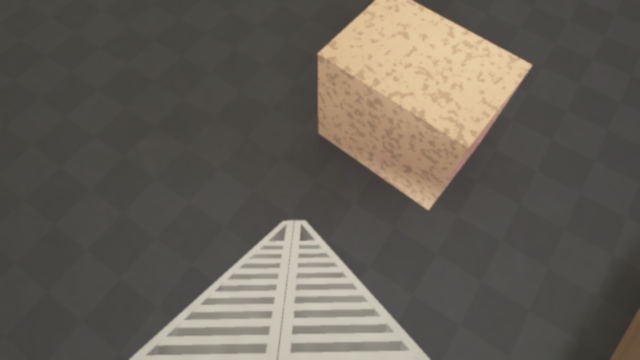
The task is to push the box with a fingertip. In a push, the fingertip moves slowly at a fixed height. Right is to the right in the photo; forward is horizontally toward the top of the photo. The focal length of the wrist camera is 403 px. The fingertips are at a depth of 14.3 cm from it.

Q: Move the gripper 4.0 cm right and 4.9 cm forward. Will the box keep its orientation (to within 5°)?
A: Yes
